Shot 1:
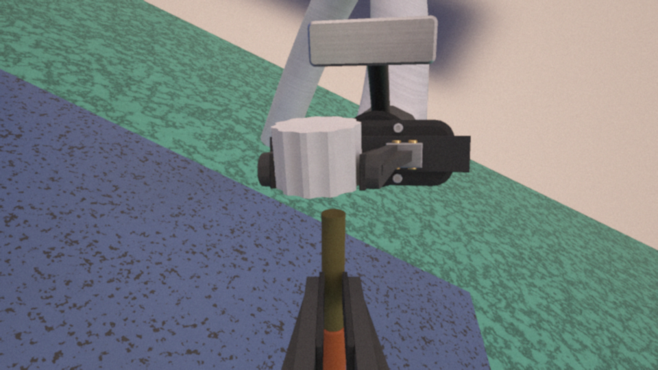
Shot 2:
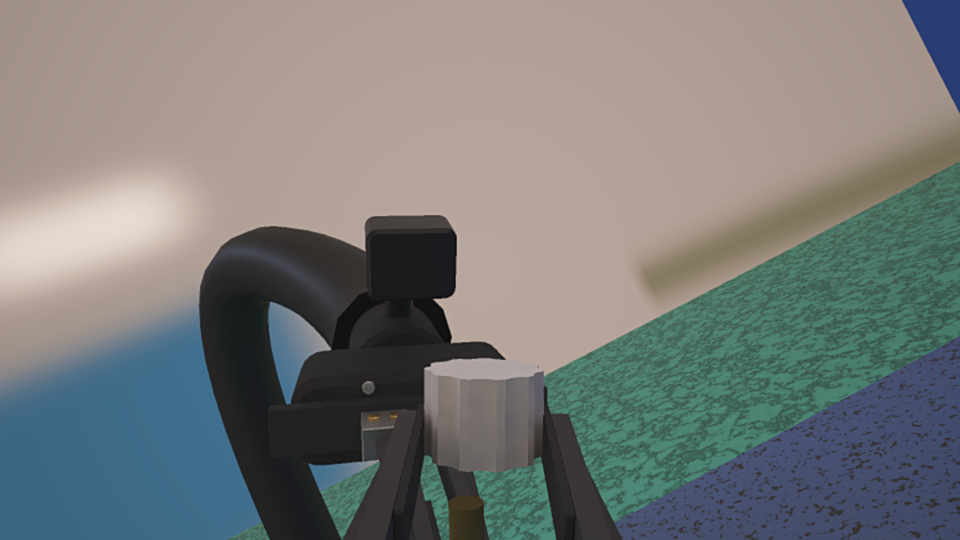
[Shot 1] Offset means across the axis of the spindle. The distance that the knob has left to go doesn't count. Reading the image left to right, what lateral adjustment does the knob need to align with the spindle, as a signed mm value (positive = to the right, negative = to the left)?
+4.1 mm

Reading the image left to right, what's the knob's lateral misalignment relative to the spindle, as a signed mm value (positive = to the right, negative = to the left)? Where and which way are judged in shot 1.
-4.1 mm

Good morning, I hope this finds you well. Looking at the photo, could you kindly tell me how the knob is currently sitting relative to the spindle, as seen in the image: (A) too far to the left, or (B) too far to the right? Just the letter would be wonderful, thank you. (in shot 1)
A

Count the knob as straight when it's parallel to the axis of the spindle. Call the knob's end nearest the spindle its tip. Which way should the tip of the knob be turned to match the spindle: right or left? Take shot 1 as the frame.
Left

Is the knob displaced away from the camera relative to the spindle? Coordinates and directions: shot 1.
No

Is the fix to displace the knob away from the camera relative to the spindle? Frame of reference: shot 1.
Yes
